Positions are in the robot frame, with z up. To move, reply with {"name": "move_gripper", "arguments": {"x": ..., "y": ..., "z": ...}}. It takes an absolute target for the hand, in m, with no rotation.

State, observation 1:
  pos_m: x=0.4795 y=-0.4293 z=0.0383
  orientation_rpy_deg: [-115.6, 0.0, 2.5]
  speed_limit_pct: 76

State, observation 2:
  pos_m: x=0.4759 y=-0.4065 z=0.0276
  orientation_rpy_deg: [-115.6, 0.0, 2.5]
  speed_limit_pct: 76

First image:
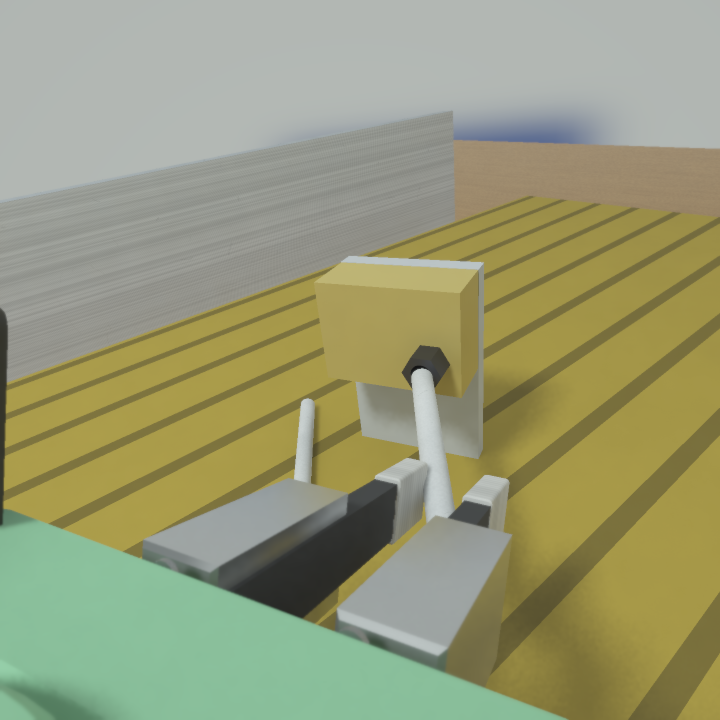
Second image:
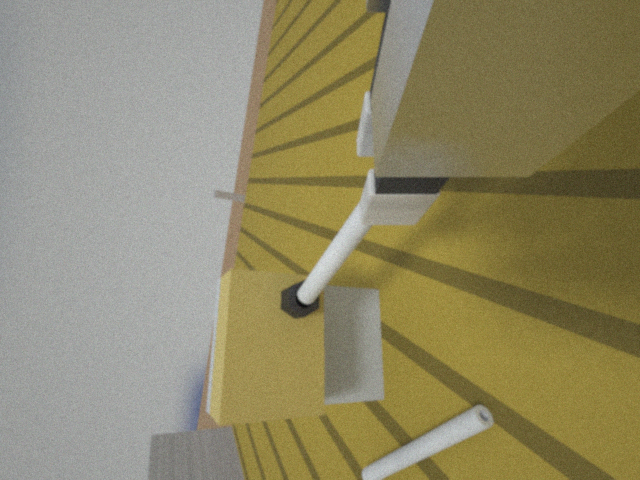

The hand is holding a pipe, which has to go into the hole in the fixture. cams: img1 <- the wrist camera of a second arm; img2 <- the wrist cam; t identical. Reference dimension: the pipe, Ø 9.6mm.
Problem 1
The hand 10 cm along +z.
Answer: {"name": "move_gripper", "arguments": {"x": 0.4759, "y": -0.4065, "z": 0.1276}}

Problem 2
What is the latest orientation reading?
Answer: [-115.6, 0.0, 2.5]

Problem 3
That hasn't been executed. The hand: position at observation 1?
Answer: x=0.4795 y=-0.4293 z=0.0383
